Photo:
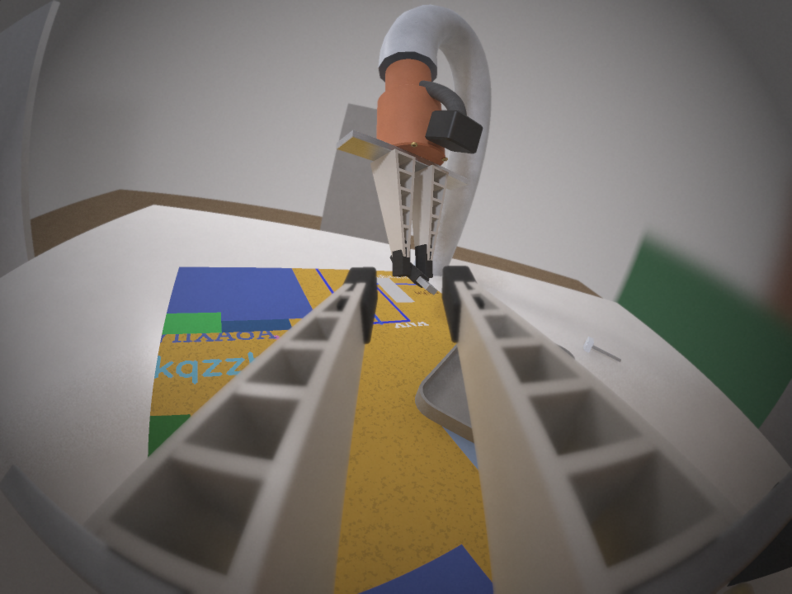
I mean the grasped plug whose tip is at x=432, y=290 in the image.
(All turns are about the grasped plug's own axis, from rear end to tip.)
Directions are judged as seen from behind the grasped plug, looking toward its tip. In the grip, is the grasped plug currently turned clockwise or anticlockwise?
Anticlockwise
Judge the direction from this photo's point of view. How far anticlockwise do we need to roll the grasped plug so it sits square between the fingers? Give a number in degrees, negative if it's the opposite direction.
20
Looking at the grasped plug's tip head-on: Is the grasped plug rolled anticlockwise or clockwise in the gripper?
Clockwise
